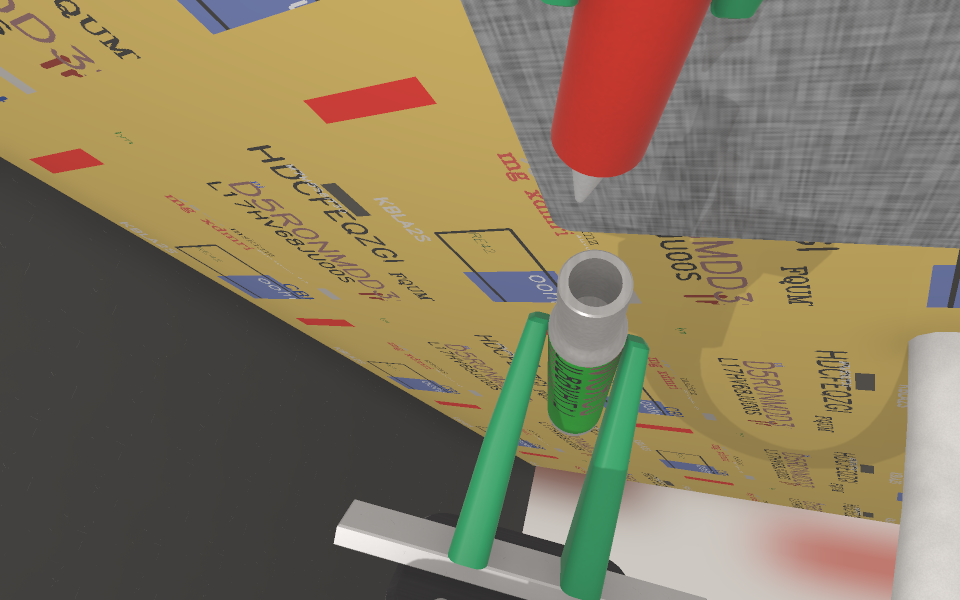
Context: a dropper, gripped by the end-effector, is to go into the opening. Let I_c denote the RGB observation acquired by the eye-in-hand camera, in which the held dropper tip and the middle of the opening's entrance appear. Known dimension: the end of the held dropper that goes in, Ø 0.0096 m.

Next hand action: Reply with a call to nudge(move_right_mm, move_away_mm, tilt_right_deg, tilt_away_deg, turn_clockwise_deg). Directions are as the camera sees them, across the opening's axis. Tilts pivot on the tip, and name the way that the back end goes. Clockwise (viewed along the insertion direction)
nudge(4.8, -14.7, -6, 0, 0)
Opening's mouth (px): (595, 282)
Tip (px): (580, 198)
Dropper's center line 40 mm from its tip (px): (627, 43)
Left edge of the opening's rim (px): (568, 278)
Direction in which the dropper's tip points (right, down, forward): [-0.02, 0.37, 0.93]
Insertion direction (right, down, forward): [0.09, 0.39, 0.91]
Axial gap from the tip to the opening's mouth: 5.5 mm
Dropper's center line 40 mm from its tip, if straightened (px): (594, 39)
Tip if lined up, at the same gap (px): (597, 269)
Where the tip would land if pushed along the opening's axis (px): (578, 212)
